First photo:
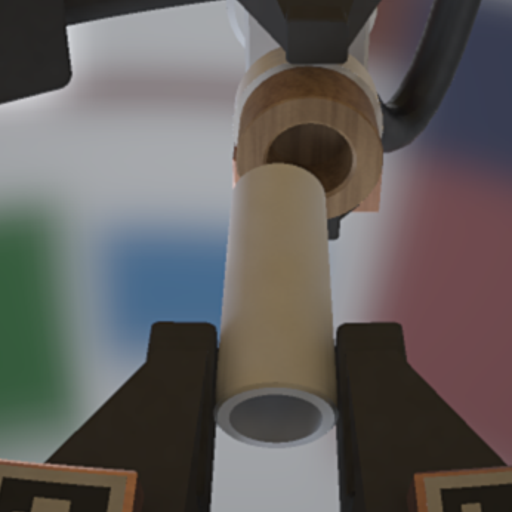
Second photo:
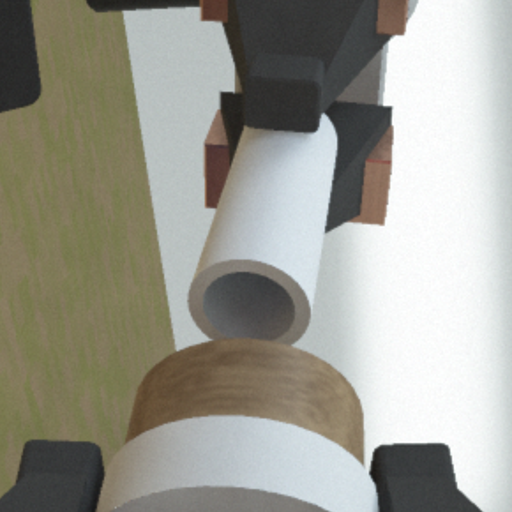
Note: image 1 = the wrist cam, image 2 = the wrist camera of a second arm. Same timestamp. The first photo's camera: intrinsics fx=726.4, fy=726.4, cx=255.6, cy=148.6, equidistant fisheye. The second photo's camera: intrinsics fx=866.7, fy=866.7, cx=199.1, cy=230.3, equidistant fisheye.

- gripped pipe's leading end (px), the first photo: (278, 200)
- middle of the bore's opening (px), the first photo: (309, 162)
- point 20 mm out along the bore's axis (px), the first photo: (313, 221)
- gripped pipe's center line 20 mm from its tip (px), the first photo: (277, 278)
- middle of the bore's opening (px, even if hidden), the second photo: (248, 419)
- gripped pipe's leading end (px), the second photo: (248, 308)
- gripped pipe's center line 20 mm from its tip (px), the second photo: (268, 227)
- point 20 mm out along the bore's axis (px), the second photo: (257, 320)
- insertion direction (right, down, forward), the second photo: [-0.11, 0.59, -0.80]
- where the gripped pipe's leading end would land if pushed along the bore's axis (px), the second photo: (240, 386)
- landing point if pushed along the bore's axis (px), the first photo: (278, 157)
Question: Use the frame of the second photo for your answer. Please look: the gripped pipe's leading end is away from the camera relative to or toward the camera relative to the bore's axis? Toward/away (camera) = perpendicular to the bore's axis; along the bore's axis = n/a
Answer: toward
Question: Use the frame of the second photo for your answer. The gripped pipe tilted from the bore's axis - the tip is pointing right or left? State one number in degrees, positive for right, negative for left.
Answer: -5.4
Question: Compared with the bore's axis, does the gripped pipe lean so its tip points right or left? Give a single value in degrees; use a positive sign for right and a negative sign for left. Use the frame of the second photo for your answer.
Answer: -5.4
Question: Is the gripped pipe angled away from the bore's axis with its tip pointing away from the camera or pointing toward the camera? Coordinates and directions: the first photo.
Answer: toward
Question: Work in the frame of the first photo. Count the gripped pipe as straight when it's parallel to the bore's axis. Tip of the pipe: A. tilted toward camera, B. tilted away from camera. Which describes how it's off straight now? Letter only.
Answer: A
